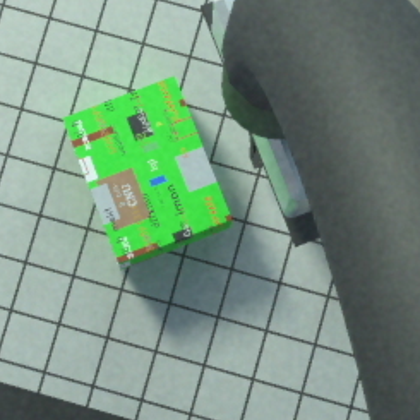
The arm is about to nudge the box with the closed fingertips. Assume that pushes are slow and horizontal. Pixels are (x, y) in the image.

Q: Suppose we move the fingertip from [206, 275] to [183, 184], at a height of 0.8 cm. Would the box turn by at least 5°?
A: Yes

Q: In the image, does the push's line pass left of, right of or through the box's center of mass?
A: Right of it

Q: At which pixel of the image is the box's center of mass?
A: [147, 173]
